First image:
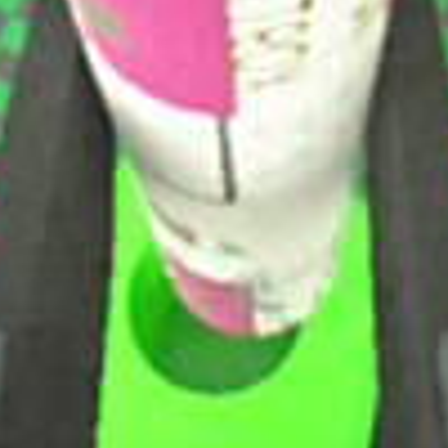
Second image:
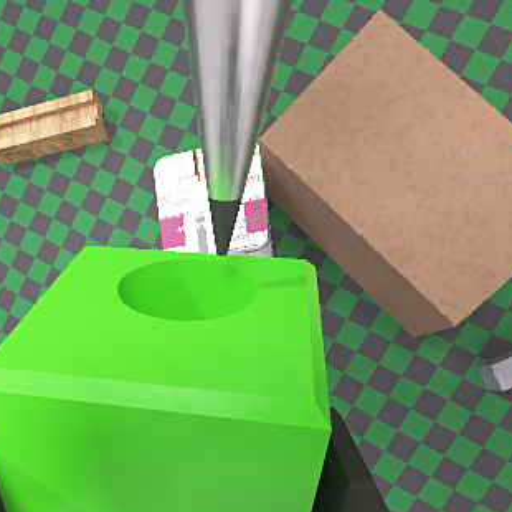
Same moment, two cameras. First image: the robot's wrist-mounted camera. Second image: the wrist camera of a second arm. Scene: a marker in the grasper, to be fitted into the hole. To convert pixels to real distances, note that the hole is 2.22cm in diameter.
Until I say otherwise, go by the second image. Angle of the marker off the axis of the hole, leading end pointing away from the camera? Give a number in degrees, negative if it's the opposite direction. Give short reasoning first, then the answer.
If it were straight, the marker would be seen about 68° from end-on
It's seen about 68° from end-on
Its back end leans 68 - 68 = 0°
So: 0
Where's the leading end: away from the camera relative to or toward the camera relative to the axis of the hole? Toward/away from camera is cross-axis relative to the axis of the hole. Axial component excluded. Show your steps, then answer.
Leading end at (221, 253), hole at (187, 286)
Gap along the axis ≈ 6.0 mm
Pushed straight in, it lands at (219, 290)
Its miss has a component of 3.5 px toward the camera
Scale that way ≈ 2.81 px/mm
Offset = 3.5 / 2.81 = 1.2 mm
So: Toward
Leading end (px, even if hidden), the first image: (256, 307)
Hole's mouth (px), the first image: (215, 302)
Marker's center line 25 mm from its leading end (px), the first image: (252, 264)
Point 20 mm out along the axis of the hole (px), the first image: (207, 270)
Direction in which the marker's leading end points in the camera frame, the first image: [0.03, 0.41, 0.91]
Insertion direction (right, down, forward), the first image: [0.03, 0.41, 0.91]
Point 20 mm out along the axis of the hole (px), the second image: (189, 148)
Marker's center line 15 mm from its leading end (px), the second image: (228, 142)
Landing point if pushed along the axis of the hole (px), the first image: (256, 316)
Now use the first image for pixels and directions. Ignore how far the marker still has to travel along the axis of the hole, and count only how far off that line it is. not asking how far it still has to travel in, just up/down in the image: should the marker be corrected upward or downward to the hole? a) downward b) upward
b
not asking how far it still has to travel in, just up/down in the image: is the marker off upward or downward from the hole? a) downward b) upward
a
